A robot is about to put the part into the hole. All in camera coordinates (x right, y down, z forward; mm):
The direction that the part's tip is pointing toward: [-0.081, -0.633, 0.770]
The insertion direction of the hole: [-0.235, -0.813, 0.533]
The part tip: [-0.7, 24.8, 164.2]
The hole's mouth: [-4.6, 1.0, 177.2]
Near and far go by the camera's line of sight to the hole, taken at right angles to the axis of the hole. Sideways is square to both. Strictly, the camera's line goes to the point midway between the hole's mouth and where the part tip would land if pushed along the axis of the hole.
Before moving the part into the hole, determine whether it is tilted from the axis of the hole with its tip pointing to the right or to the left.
right
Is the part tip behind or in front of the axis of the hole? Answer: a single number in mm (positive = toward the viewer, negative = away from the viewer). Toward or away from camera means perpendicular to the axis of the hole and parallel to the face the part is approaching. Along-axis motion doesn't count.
-2
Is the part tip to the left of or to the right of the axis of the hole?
left
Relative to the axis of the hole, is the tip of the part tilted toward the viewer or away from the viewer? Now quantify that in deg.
18° away
